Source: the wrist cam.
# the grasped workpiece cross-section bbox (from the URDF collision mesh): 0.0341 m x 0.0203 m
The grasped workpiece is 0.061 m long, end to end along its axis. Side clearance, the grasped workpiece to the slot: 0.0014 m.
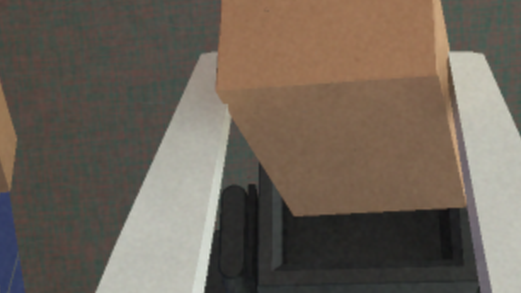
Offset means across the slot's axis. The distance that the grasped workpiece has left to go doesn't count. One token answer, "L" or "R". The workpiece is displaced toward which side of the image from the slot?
R
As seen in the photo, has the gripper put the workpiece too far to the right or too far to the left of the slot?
It has put it too far to the right.
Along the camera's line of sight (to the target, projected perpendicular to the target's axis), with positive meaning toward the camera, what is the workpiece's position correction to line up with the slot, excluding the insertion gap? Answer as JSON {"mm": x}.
{"mm": 0.9}
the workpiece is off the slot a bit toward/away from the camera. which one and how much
away, 0.9 mm
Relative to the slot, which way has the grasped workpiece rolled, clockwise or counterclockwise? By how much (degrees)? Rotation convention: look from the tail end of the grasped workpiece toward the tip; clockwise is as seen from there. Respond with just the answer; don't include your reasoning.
clockwise, 1 deg
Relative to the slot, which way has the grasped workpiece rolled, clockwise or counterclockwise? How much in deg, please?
clockwise, 1 deg
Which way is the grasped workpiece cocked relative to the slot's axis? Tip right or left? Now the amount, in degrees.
right, 9 deg
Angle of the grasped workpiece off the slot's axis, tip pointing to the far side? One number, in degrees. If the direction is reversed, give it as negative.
+1
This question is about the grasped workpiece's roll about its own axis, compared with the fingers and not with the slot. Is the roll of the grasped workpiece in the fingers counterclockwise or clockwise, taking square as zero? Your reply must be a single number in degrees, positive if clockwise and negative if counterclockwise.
0
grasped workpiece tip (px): [378, 162]
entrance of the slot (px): [365, 206]
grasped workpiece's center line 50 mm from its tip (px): [337, 53]
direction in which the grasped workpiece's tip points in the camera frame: [0.16, 0.54, 0.83]
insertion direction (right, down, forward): [0.00, 0.55, 0.84]
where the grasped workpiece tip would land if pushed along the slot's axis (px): [375, 202]
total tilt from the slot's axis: 9 deg
